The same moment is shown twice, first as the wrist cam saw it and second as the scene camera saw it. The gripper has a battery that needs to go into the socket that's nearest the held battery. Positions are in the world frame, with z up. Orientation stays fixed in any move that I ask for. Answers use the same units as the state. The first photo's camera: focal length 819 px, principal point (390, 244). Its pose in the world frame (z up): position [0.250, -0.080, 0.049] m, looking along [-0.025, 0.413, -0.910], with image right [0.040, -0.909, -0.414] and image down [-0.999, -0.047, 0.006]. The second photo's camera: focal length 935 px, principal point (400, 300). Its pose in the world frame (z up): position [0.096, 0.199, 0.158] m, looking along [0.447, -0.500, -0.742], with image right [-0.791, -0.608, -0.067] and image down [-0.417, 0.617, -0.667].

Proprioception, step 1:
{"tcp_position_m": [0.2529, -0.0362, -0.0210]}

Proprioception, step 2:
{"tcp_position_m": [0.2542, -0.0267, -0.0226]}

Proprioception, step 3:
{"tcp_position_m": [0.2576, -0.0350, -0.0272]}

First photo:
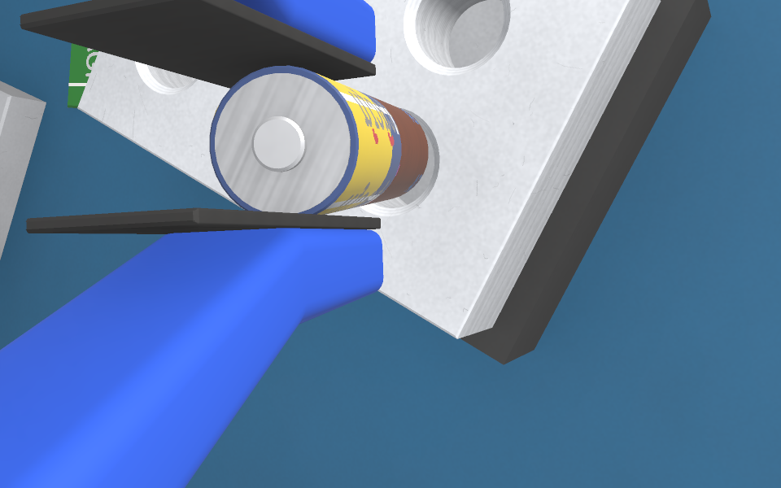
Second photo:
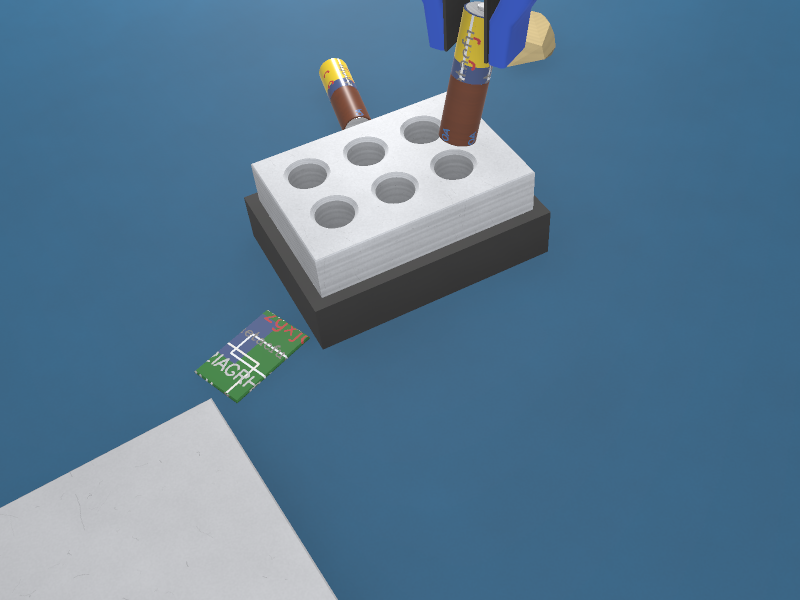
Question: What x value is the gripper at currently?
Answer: 0.2576
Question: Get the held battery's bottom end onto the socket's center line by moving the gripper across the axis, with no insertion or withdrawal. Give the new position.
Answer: [0.2570, -0.0314, -0.0272]
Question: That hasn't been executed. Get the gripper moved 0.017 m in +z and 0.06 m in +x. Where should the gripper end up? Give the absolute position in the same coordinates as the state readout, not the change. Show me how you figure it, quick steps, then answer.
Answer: Now at [0.2576, -0.0350, -0.0272]
Move by [0.0600, 0.0000, 0.0170]
x: 0.2576 + 0.0600 = 0.3176
y: -0.0350 + 0.0000 = -0.0350
z: -0.0272 + 0.0170 = -0.0102
Answer: [0.3176, -0.0350, -0.0102]
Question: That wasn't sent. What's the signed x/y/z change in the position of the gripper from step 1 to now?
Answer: [0.0047, 0.0012, -0.0062]
